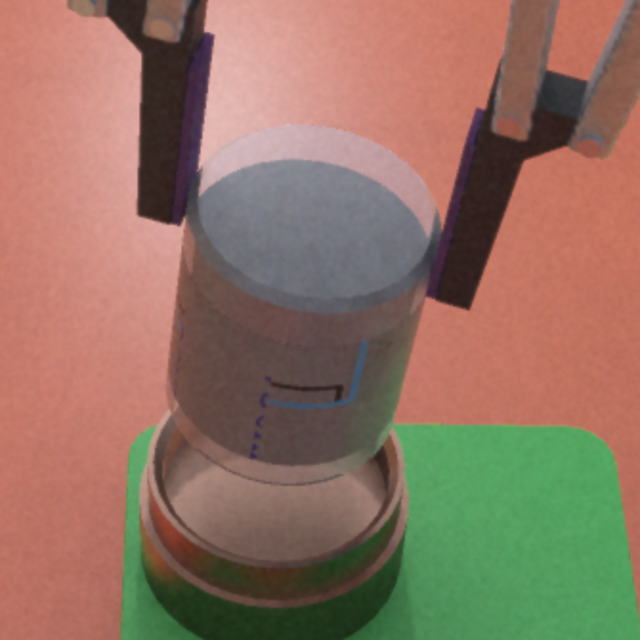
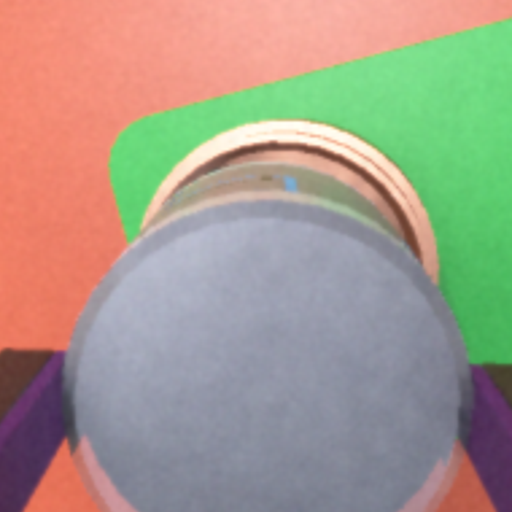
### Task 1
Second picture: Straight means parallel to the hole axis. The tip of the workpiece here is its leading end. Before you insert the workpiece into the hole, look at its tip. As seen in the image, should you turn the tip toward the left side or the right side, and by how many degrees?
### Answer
The right side, 5 degrees

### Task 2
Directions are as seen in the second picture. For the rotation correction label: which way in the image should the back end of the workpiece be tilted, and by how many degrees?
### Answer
Left, 5°
